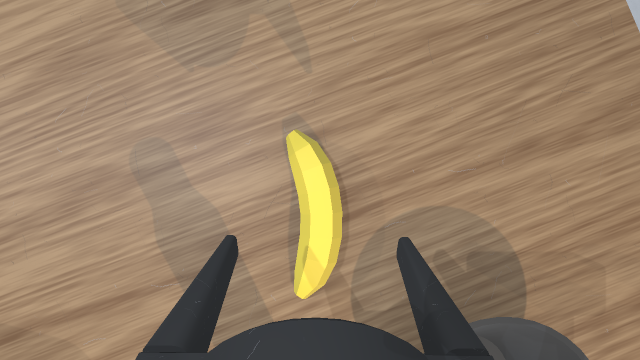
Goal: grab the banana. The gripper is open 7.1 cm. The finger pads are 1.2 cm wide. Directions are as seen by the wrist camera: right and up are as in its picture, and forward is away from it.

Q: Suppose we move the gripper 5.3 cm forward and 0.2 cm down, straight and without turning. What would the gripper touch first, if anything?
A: Nothing
